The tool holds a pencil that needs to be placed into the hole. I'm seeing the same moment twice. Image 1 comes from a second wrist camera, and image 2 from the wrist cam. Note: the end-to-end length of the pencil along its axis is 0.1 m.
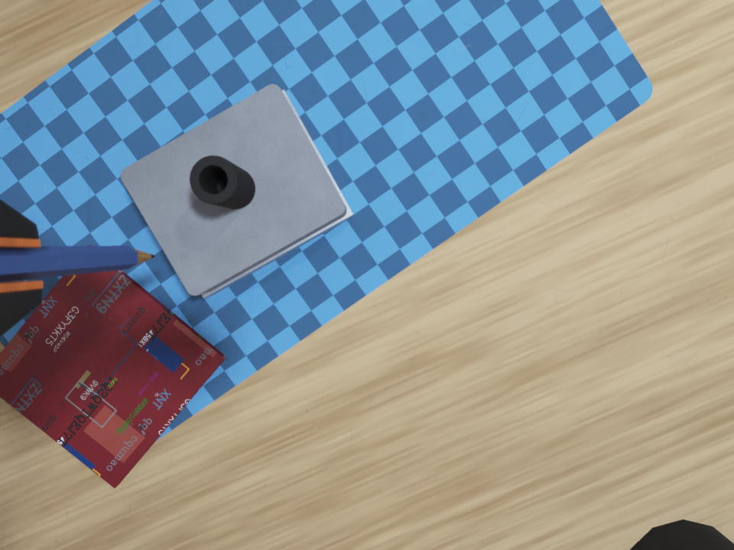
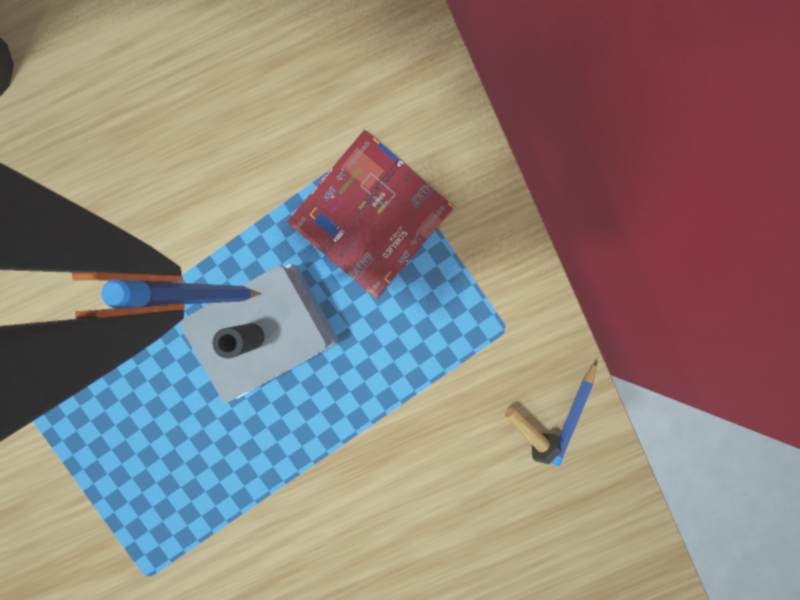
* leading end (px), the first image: (154, 256)
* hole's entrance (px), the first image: (213, 179)
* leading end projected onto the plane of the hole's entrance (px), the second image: (264, 293)
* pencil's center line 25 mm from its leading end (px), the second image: (240, 293)
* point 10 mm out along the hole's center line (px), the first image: (204, 176)
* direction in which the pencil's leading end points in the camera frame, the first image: [0.02, -0.07, 1.00]
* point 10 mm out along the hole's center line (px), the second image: (218, 345)
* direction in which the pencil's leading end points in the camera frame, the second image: [0.00, -0.02, 1.00]
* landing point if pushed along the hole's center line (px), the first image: (158, 255)
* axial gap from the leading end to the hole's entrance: 4.3 mm
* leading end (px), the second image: (260, 293)
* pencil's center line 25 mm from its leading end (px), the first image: (121, 257)
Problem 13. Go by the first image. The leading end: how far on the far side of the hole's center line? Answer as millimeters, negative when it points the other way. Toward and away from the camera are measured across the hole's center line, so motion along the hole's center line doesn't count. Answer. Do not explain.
20.4
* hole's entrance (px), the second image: (227, 343)
